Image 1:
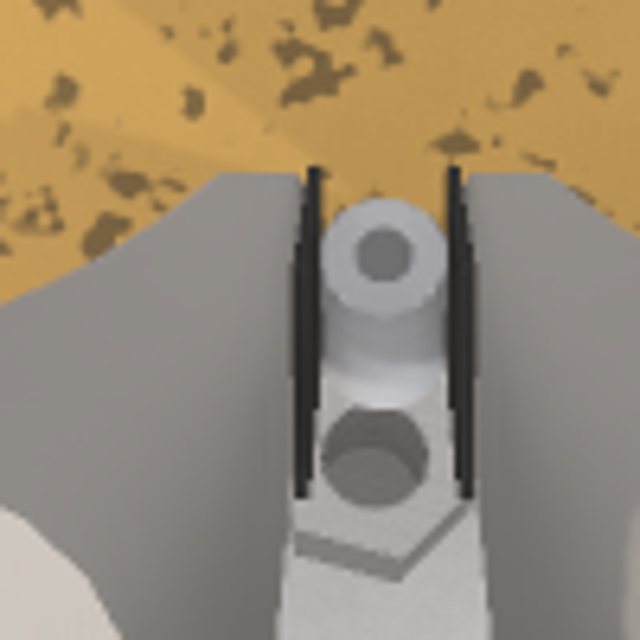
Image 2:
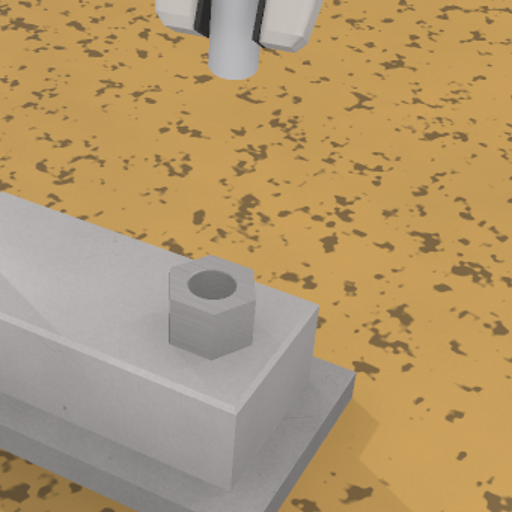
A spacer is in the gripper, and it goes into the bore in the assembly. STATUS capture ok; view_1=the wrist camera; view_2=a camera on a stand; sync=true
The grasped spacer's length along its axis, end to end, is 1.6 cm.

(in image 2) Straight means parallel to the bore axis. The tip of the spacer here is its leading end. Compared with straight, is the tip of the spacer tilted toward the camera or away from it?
The tip is tilted 8° away from the camera.
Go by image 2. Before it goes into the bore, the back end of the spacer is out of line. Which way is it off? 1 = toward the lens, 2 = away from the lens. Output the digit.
1
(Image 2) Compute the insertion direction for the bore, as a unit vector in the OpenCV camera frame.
[-0.03, 0.74, 0.67]
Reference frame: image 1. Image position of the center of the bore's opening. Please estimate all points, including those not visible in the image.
[374, 454]
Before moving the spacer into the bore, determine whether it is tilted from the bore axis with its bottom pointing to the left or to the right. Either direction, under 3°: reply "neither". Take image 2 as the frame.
neither
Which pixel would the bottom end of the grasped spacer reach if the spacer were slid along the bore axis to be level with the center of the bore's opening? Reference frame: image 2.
[221, 274]
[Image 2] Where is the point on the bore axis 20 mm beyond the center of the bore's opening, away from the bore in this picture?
[216, 193]
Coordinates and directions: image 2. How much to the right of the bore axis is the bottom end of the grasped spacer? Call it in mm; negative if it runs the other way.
+2
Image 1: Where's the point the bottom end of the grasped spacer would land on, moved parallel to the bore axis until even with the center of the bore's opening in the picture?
[363, 490]
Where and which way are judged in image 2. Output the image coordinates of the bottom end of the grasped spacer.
[233, 65]
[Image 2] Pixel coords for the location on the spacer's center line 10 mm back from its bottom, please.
[237, 10]
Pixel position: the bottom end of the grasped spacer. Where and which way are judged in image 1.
[384, 354]
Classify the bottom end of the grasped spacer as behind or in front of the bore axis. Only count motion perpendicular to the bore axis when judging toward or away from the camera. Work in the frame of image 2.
Behind
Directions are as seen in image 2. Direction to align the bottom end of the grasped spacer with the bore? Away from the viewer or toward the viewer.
Toward
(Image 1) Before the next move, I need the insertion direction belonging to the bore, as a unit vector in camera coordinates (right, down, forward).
[-0.04, 0.30, 0.95]
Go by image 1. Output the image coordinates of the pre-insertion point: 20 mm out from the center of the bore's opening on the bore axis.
[384, 395]
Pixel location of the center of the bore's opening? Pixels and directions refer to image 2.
[212, 283]
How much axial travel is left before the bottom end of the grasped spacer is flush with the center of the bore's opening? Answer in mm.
43 mm
